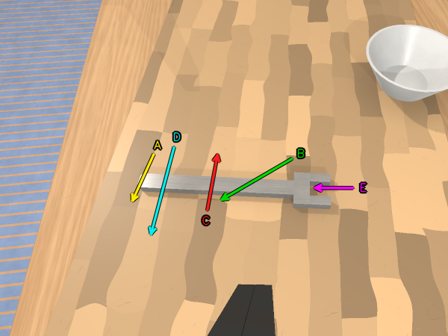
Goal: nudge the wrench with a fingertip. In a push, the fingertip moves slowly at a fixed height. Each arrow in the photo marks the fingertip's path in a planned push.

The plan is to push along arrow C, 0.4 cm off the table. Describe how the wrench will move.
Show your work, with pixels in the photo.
The push goes from (207, 210) to (217, 155).
In the photo, it goes mostly up.
The center of mass is at (243, 187).
The push's line passes left of the center of mass.
Pushing up, left of the center of mass, turns it clockwise.
Answer: It slides, and turns clockwise by about 30° (seen from above).
